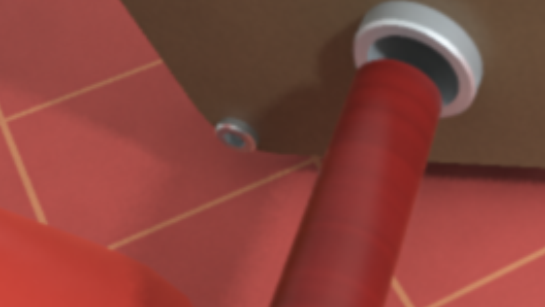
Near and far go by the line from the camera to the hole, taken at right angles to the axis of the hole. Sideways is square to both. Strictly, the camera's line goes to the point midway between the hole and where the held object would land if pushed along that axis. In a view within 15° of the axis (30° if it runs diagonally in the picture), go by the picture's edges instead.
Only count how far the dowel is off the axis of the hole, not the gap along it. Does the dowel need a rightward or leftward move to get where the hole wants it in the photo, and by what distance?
Rightward, 0.7 mm
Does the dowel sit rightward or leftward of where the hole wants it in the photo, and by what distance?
Leftward, 0.7 mm
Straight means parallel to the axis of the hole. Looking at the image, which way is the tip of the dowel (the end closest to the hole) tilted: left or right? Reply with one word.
left
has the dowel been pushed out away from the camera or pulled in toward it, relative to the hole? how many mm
pushed out away from the camera, 1.2 mm
